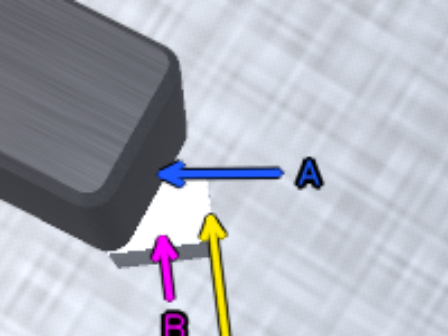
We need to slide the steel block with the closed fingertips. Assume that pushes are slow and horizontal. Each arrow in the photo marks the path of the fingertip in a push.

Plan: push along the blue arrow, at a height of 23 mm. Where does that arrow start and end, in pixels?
From [278, 172] to [162, 174]

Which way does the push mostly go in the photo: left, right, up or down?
left

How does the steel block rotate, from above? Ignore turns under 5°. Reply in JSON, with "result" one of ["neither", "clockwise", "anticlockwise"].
{"result": "anticlockwise"}
